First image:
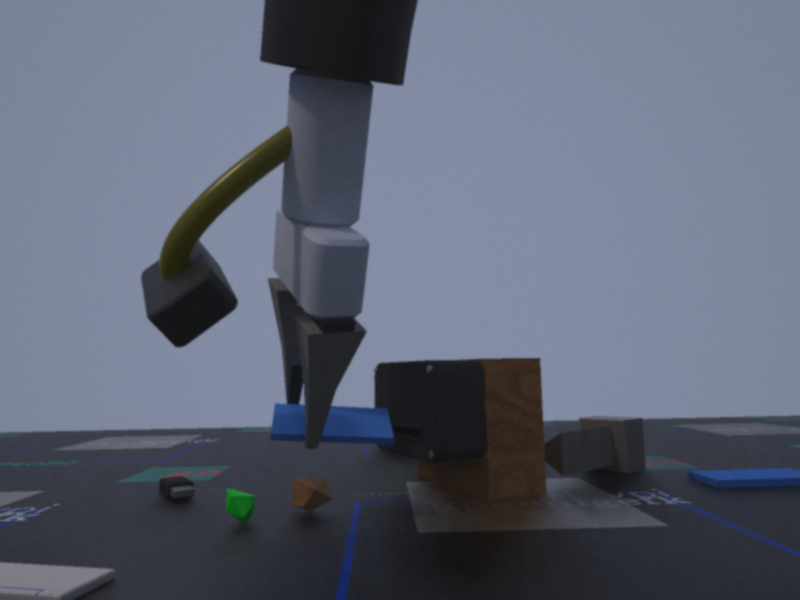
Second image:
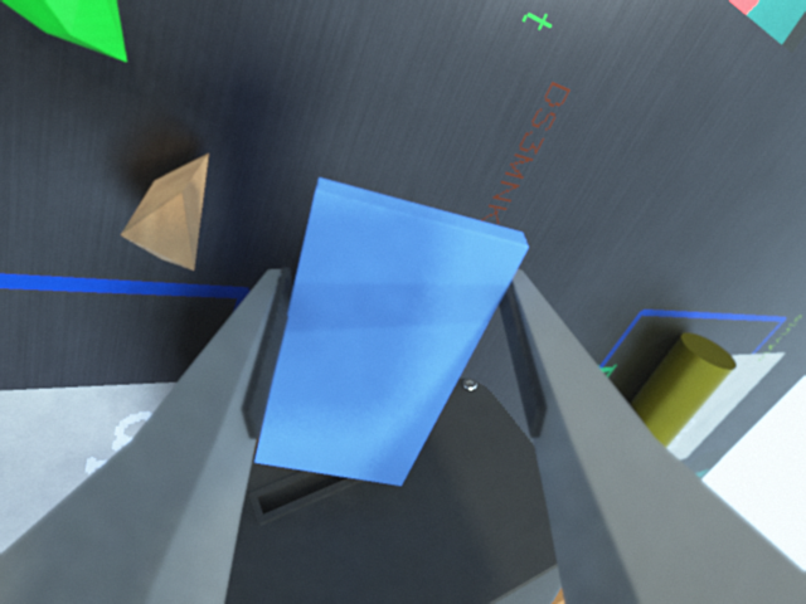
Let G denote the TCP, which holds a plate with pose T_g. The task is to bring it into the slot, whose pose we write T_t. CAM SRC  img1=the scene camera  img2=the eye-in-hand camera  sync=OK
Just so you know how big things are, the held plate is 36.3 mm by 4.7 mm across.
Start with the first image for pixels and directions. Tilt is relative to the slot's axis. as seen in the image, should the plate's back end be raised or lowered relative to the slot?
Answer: it should be lowered.
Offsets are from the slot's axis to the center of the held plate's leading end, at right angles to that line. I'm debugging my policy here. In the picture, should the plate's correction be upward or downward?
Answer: Downward
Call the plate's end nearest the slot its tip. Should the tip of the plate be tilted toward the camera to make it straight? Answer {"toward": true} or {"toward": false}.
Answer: {"toward": false}
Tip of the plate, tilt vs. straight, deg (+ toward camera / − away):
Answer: 15°
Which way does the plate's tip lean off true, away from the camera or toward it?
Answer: Toward
